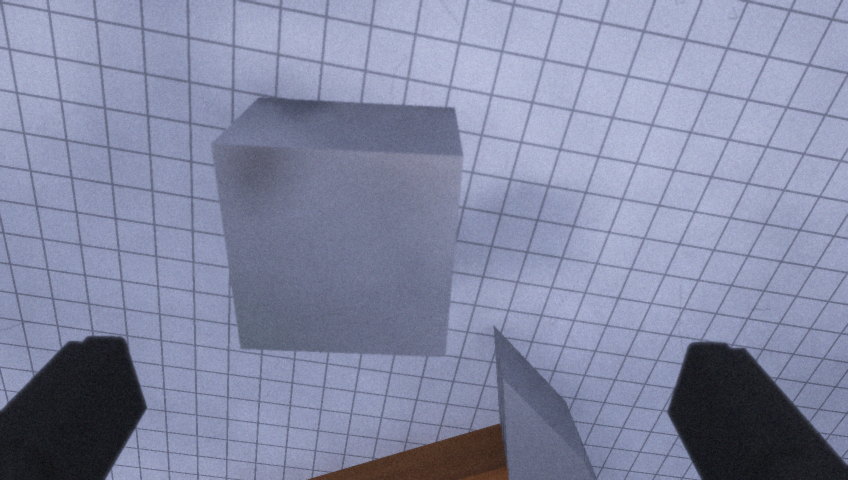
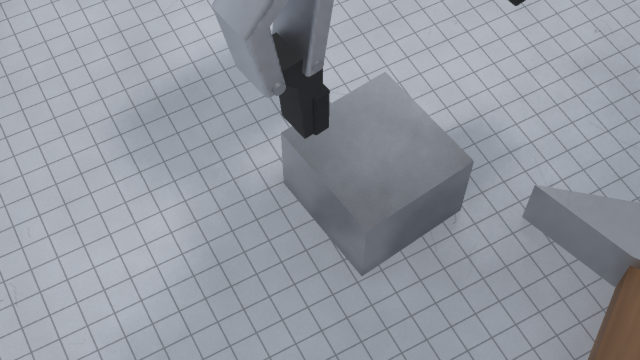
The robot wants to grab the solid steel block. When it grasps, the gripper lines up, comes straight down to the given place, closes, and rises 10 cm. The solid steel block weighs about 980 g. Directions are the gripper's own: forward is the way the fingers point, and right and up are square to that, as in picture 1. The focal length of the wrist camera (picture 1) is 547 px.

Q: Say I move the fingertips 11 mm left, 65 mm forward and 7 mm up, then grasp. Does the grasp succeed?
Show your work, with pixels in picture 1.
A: Open fingertips: (203, 185) and (546, 189)
Their height above the table: 18 mm
Way in: clear.
The fingers overlap it by 22 mm from their tips.
Width at the pads: 56 mm
Once gripped, the pads press on it head-on.
Weight: about 980 g
Center of mass: (350, 225), 10 mm horizontally from the middle of where it's gripped
The pads can hold that.
Answer: Yes.

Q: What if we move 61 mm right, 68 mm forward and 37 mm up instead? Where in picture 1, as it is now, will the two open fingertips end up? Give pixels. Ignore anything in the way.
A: (472, 74) and (843, 78)

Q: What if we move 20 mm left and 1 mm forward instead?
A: (28, 366) and (560, 371)

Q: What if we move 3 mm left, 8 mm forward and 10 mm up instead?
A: (125, 297) and (653, 303)

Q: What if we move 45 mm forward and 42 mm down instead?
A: (249, 374) and (577, 377)
